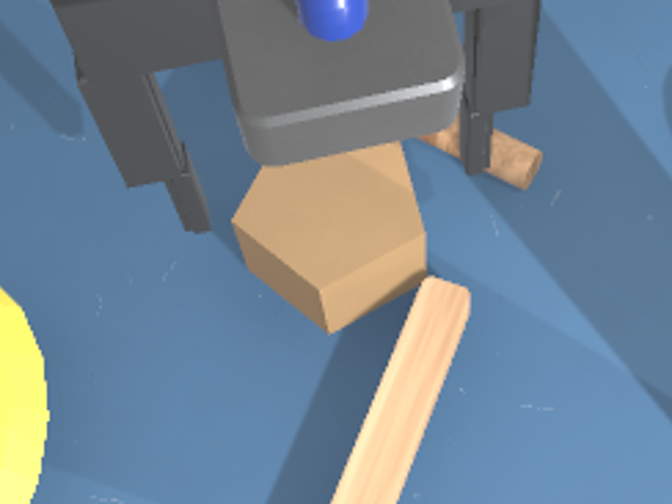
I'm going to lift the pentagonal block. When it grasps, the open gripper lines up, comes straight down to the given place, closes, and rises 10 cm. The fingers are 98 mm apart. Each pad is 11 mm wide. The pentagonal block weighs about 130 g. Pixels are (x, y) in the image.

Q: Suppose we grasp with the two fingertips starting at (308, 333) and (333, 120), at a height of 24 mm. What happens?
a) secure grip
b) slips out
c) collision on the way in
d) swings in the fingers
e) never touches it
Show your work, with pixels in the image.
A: Way in: clear.
The fingers overlap it by 16 mm from their tips.
Width at the pads: 70 mm
Once gripped, the pads press on it head-on.
Weight: about 130 g
Center of mass: (336, 225), 6 mm horizontally from the middle of where it's gripped
The pads can hold that.
Answer: a
